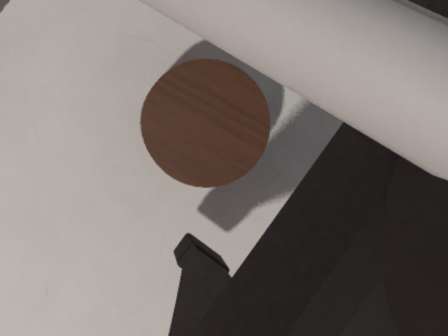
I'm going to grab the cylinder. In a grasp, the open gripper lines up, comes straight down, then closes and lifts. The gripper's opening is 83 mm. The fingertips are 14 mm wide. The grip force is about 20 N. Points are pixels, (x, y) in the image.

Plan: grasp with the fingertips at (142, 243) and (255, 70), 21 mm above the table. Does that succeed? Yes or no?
Yes
